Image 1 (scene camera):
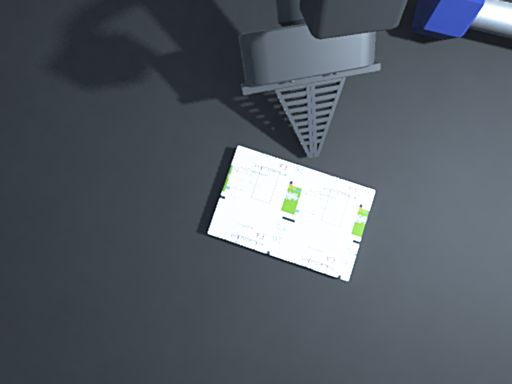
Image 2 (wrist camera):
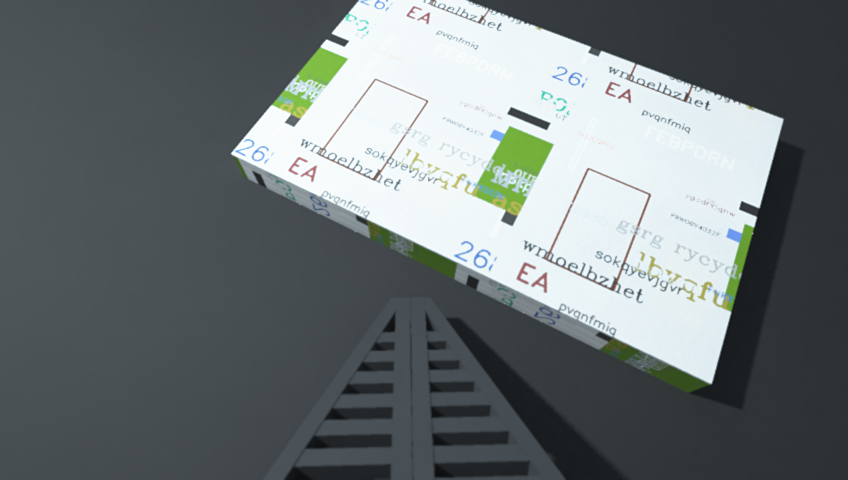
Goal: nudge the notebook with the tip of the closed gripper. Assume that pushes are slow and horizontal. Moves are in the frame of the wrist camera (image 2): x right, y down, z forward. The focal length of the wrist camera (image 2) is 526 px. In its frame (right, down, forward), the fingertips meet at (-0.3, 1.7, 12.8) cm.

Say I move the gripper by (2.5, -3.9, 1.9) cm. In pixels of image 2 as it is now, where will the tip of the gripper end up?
(500, 161)

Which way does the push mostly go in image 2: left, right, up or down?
up

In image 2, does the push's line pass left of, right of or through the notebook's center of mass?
Through it

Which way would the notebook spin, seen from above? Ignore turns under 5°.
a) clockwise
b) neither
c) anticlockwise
b
